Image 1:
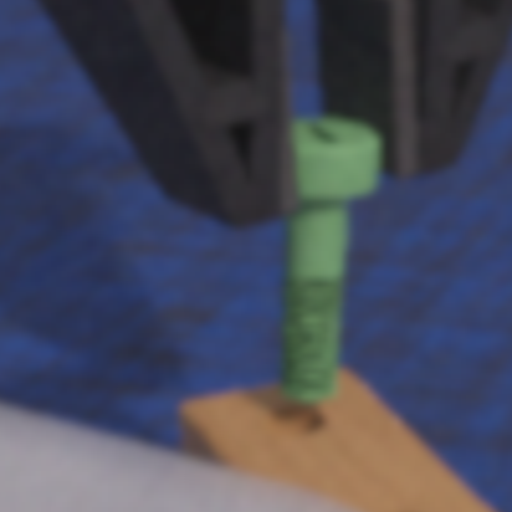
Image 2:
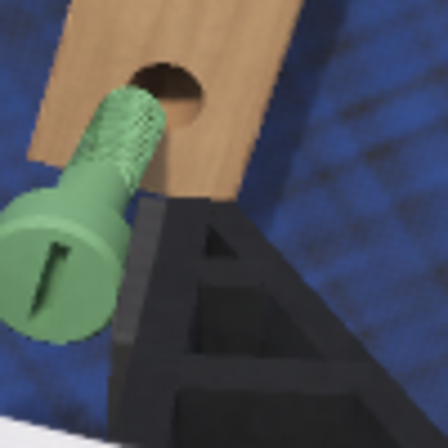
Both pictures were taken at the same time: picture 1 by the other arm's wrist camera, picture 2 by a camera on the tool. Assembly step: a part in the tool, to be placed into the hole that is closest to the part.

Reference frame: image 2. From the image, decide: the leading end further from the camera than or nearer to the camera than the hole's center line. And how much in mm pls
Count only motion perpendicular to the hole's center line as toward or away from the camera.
Further, 1.0 mm
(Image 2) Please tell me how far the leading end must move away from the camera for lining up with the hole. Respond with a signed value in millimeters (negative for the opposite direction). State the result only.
-1.0
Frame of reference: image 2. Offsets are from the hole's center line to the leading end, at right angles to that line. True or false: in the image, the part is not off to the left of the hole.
False
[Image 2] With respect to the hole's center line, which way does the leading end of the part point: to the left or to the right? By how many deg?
Right, 7°
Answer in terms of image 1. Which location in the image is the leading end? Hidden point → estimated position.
(307, 391)
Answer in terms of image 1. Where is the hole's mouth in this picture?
(292, 422)
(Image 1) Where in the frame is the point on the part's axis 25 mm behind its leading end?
(318, 141)
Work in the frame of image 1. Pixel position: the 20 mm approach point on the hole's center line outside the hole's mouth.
(279, 230)
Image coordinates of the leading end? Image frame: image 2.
(132, 115)
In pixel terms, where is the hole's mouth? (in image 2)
(164, 97)
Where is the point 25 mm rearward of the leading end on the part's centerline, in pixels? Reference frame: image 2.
(51, 279)
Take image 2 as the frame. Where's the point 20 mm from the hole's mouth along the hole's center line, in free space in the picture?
(136, 223)
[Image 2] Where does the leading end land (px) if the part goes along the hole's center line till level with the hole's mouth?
(135, 101)
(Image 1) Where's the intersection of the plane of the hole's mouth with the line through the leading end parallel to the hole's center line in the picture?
(309, 413)
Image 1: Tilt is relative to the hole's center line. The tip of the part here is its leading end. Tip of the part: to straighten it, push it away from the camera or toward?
Away
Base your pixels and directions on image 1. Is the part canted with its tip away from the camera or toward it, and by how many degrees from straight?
Tip toward the camera, 4°
